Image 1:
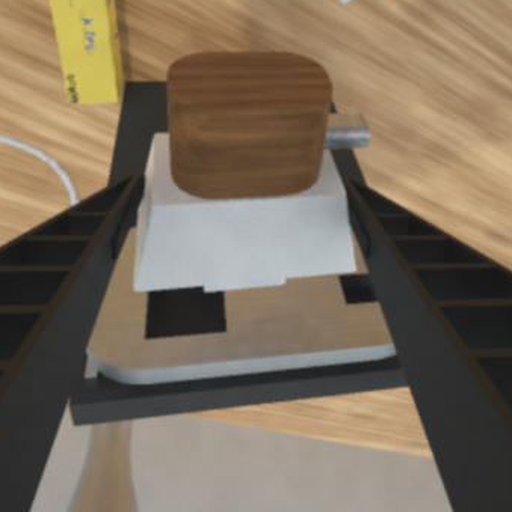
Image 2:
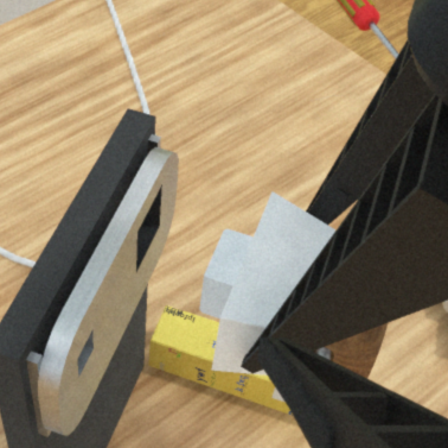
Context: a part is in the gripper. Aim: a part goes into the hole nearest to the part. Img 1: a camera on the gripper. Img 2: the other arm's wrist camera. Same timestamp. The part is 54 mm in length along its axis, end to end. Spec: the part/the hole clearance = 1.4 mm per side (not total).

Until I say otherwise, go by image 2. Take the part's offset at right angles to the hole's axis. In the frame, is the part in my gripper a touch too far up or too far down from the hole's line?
down

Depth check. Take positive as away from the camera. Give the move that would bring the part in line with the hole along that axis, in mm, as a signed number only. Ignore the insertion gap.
+15.4

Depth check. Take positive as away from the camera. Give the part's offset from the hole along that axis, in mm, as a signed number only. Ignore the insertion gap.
-15.4

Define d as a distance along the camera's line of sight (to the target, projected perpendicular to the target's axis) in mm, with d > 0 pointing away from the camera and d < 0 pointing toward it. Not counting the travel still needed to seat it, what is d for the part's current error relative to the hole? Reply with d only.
-15.4
